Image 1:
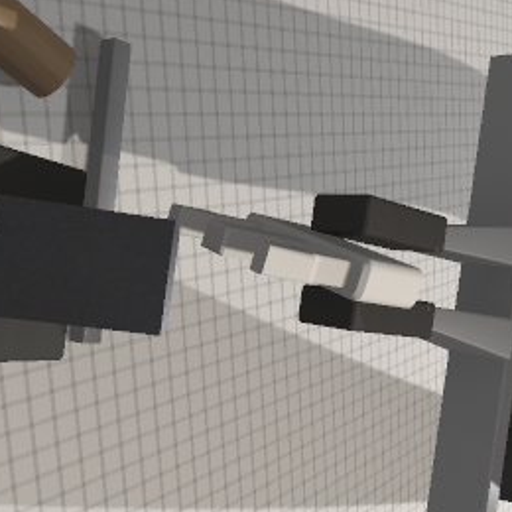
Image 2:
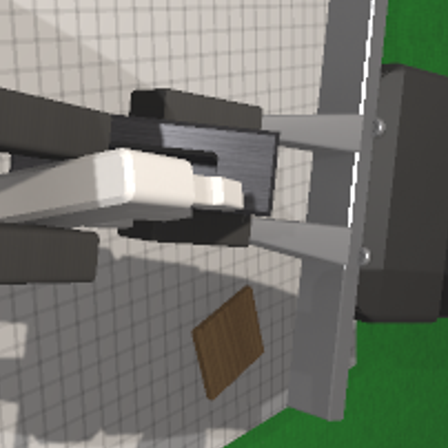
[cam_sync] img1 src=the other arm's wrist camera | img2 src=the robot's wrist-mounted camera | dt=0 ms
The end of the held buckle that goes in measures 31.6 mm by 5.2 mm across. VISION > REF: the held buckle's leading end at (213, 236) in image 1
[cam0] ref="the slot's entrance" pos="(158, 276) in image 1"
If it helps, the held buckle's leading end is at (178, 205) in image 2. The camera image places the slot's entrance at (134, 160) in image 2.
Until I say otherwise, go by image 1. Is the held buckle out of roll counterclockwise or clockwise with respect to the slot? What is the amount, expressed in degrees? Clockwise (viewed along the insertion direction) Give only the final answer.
counterclockwise, 13°
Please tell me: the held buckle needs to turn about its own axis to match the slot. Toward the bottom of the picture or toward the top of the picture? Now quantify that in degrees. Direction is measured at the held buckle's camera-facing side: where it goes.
up, 13°
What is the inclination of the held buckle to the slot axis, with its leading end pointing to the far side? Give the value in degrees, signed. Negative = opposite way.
-32
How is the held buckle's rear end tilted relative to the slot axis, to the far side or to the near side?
far side
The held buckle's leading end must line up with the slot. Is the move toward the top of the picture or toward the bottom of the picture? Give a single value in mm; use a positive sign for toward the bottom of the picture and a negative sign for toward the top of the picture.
8.4
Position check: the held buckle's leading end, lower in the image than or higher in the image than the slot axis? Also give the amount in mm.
higher, 8.4 mm
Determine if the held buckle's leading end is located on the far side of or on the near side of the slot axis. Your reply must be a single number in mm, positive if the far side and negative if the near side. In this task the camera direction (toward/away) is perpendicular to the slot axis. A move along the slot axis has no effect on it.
-9.6
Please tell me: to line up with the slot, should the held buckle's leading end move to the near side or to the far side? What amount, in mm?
far side, 9.6 mm
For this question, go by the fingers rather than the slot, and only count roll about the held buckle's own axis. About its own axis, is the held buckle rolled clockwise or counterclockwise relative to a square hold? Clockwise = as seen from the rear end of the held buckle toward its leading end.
counterclockwise
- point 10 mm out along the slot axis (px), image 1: (211, 283)
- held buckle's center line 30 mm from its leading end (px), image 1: (326, 258)
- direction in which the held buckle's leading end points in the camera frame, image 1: [-0.72, -0.10, -0.69]
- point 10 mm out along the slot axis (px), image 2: (130, 157)
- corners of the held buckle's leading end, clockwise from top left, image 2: (118, 203), (241, 181), (243, 208), (120, 228)
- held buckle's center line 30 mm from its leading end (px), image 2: (76, 195)
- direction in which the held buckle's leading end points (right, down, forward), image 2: [0.48, 0.03, 0.88]
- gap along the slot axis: 7.7 mm
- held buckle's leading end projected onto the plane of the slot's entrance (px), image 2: (179, 205)
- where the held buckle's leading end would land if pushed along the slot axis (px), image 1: (169, 230)
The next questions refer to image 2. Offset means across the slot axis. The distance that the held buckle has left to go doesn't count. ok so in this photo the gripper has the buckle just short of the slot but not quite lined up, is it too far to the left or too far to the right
too far to the right
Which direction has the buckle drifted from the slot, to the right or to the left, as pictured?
It has drifted to the right.
